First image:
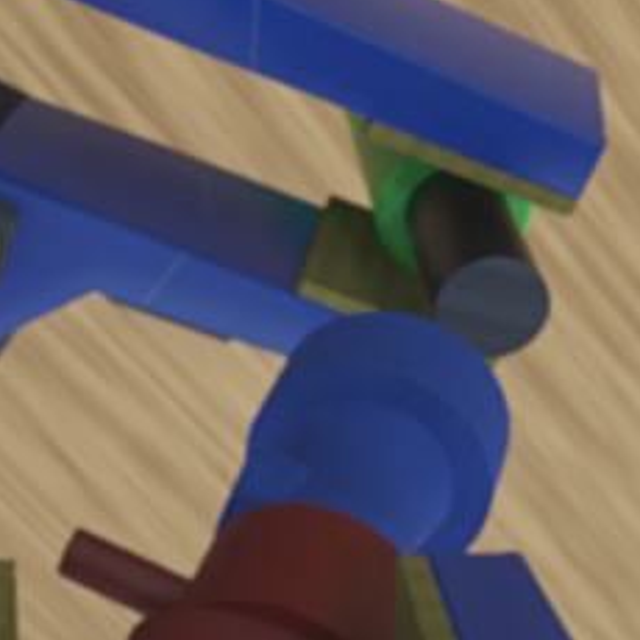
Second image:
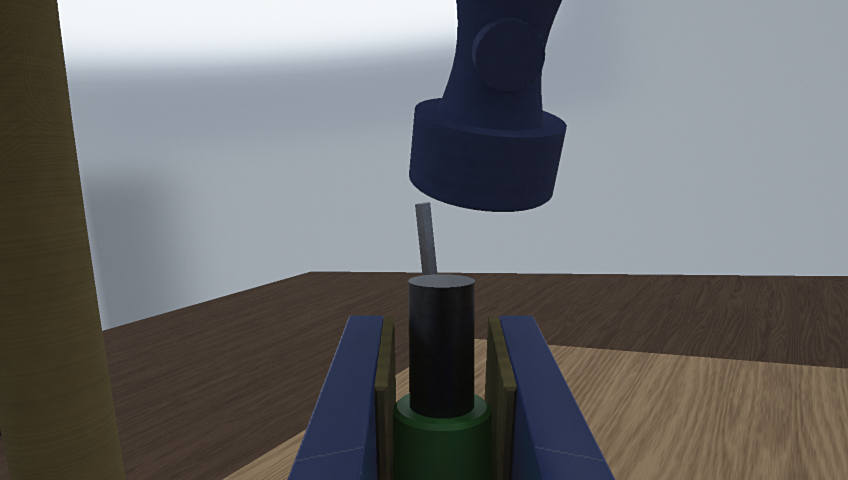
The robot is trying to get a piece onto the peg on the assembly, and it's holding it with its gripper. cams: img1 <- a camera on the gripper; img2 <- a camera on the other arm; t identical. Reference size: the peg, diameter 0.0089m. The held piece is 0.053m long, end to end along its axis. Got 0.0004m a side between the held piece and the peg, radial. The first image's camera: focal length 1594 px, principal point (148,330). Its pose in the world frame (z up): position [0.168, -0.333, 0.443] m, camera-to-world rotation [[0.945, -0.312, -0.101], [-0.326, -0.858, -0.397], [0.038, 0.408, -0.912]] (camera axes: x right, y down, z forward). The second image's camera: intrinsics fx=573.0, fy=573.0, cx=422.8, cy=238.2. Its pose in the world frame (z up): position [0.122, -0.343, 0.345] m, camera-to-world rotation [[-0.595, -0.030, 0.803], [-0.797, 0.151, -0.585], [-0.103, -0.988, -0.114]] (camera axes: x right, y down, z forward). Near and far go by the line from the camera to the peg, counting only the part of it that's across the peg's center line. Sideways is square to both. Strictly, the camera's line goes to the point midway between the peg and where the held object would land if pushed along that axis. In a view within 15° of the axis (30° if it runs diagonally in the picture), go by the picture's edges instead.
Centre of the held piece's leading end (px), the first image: (391,415)
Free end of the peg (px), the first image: (493,309)
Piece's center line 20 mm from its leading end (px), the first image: (320,580)
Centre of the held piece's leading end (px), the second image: (480,183)
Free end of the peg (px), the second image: (441,280)
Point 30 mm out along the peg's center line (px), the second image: (441,49)
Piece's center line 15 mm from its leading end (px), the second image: (499,50)
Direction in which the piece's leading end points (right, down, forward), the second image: [-0.09, 0.89, 0.44]
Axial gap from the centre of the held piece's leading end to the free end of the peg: 1.31 cm
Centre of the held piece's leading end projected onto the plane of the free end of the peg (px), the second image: (479,294)
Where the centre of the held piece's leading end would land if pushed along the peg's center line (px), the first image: (369,325)

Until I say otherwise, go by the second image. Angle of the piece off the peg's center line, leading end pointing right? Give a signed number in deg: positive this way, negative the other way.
-6.8

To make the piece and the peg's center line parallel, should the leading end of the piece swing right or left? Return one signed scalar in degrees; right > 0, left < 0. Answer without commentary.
6.8

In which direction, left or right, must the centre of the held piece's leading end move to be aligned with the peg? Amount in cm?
Left, 0.48 cm

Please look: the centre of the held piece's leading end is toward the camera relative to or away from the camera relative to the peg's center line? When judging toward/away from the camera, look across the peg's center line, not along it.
Toward

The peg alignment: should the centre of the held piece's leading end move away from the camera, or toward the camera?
Away

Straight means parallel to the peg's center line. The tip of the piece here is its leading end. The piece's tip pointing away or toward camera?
away

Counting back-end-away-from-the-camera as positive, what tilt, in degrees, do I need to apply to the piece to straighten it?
18.7 degrees
